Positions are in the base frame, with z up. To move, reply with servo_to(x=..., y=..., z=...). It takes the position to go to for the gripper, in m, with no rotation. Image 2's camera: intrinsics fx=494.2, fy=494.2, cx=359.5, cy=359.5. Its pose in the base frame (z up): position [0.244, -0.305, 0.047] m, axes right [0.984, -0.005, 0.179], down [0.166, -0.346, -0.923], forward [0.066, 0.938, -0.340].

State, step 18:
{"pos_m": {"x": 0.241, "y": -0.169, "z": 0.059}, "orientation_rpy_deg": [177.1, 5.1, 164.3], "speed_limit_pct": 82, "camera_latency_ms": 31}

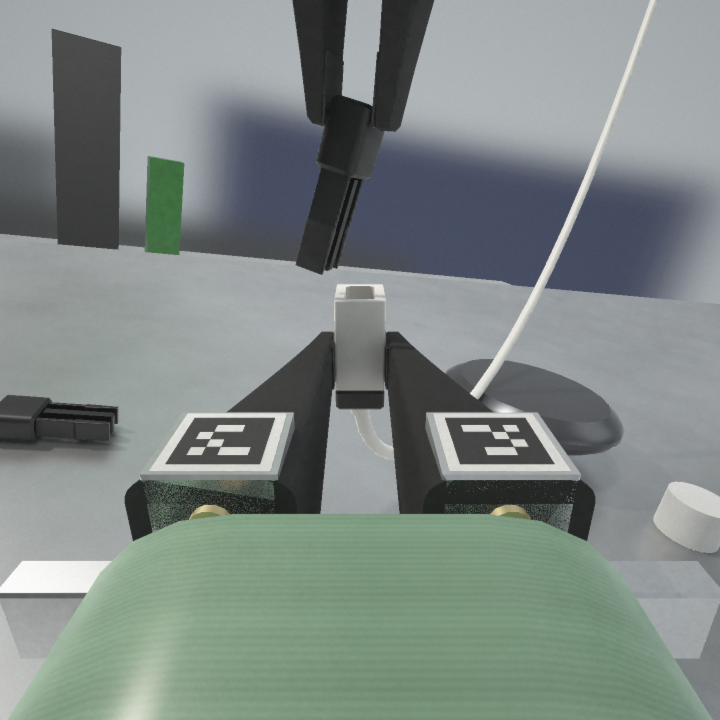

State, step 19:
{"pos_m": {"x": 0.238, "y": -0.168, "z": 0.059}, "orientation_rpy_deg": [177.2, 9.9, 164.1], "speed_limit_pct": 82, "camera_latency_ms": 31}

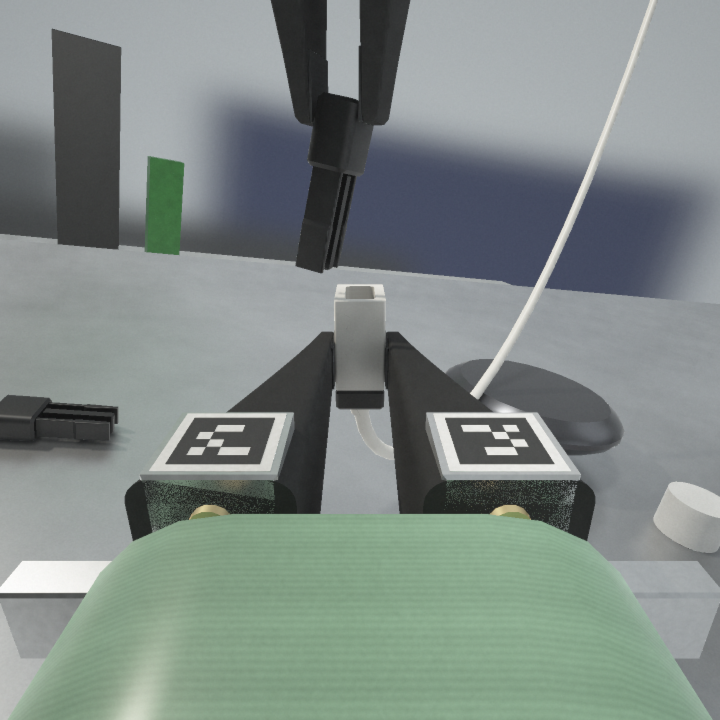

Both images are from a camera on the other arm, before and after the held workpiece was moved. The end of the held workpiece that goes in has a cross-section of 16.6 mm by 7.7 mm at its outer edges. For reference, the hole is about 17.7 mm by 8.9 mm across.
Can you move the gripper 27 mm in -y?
servo_to(x=0.238, y=-0.195, z=0.059)
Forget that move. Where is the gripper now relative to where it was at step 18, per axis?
{"x": -0.003, "y": 0.001, "z": 0.000}
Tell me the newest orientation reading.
[177.2, 9.9, 164.1]
